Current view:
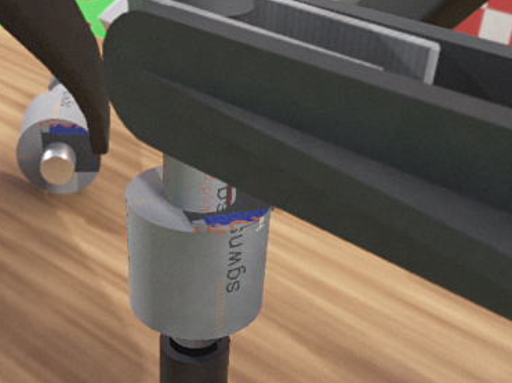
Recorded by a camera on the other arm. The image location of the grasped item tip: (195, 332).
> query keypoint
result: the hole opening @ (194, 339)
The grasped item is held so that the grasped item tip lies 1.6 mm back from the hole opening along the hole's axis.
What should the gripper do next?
It's lined up and straight, so push it straight in.
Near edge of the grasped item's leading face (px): (194, 348)
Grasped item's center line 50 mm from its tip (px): (203, 62)
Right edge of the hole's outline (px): (220, 340)
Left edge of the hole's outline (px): (168, 339)
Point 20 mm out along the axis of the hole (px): (197, 248)
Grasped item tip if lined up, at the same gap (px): (195, 332)
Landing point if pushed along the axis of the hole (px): (194, 339)
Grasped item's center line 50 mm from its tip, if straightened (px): (203, 62)
